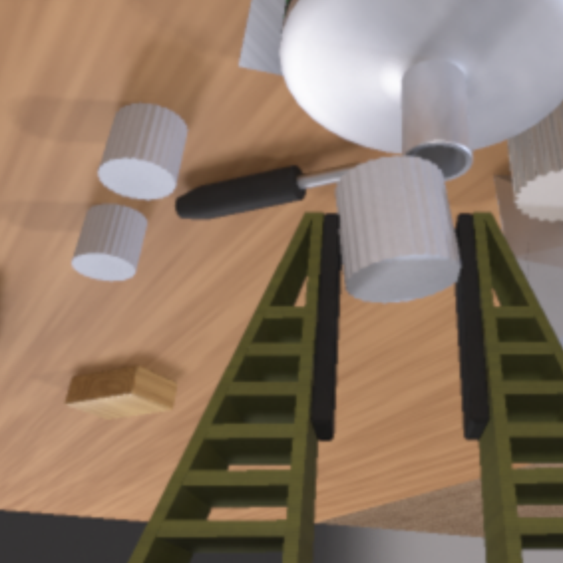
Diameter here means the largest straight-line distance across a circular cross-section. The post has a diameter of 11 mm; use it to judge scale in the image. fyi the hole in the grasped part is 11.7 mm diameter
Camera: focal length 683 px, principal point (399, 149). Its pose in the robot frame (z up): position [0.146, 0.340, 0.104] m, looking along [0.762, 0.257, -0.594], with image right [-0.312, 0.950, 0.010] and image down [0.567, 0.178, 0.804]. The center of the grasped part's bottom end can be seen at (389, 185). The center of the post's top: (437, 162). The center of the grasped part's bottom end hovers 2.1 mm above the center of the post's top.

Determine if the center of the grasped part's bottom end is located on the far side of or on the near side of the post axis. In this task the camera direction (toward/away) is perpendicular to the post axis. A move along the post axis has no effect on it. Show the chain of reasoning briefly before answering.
Leading end at (389, 185), post at (437, 162)
Gap along the axis ≈ 2.1 mm
Pushed straight on, it lands at (389, 174)
Its miss has a component of 10.7 px to the far side
Scale that way ≈ 3.64 px/mm
Offset = 10.7 / 3.64 = 2.9 mm
Answer: Far side
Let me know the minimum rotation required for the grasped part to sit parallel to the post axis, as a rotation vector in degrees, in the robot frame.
[8, -1, 0]
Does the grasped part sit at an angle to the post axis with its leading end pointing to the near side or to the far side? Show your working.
If it were straight, the grasped part would be seen about 57° from end-on
It's seen about 60° from end-on
Its rear end leans 60 - 57 = 3° to the far side, so its leading end points to the near side
Answer: Near side
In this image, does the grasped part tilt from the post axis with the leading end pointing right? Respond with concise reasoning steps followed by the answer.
Leading end at (389, 185)
10 mm back along its center line: (398, 243)
If it were straight, that would be at (389, 242)
The difference has a component of 8.7 px right
At about 6.73 px/mm, that's 8.7 / 6.73 = 1.3 mm
Its rear end leans asin(1.3 / 10) = 7° that way, so its leading end points left
Answer: No
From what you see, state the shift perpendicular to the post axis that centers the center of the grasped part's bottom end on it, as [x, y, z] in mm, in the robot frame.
[-5.3, 6.1, 0.0]
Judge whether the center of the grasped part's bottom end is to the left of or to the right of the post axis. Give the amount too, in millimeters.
7.6 mm left
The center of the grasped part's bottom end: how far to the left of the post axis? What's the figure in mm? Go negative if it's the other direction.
+7.6
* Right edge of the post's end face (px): (472, 161)
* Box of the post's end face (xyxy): [402, 141, 473, 182]
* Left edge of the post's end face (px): (402, 163)
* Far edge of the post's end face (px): (437, 182)
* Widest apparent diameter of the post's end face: 71 px
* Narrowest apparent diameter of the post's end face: 41 px
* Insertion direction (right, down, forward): [-0.01, -0.80, 0.59]
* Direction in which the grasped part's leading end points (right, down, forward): [-0.14, -0.83, 0.54]
